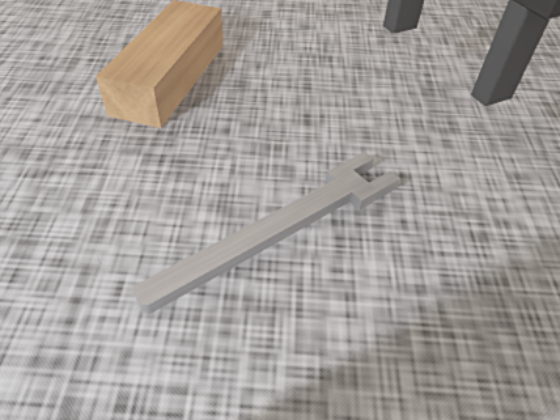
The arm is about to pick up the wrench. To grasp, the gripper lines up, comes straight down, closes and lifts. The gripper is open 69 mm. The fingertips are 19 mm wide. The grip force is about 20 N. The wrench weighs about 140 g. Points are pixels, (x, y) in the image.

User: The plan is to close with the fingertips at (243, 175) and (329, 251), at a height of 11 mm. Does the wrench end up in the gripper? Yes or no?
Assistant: No
